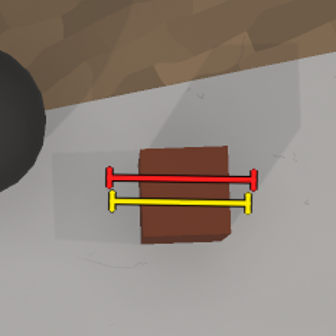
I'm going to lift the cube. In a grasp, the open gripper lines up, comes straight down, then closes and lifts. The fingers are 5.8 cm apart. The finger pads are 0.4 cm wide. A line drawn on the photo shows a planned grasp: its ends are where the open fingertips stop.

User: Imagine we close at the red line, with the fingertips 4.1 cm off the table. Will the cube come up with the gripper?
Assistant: No
